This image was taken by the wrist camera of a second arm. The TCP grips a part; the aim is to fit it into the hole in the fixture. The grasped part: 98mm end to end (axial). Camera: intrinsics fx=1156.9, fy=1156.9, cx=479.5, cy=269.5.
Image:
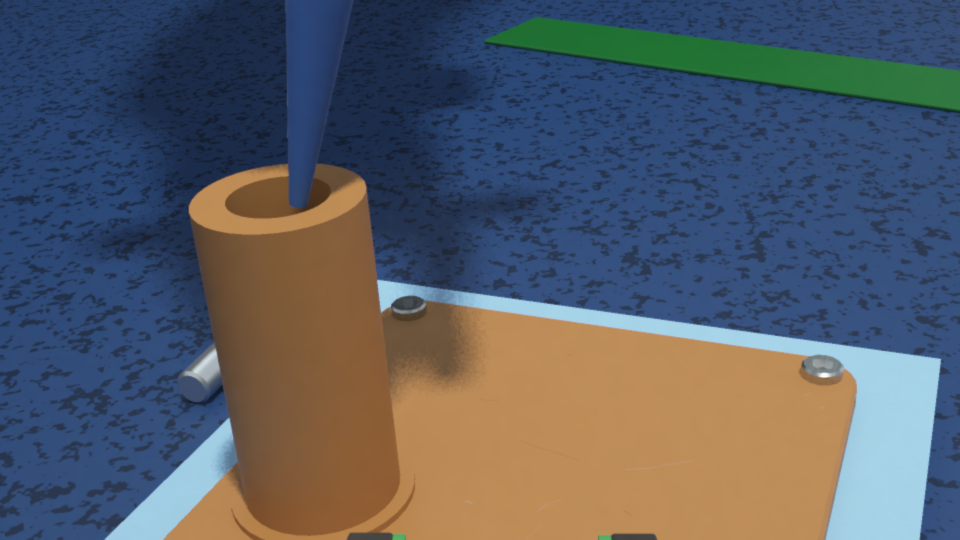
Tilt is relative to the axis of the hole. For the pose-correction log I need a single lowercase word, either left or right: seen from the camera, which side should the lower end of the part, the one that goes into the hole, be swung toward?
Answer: right
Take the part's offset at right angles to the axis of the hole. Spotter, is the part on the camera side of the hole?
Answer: Yes
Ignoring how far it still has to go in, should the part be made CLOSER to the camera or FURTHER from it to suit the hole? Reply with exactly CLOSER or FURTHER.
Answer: FURTHER
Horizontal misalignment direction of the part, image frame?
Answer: right
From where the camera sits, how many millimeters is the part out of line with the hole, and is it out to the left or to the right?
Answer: 2.2 mm, to the right
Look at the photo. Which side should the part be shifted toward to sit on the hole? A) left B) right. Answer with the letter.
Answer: A
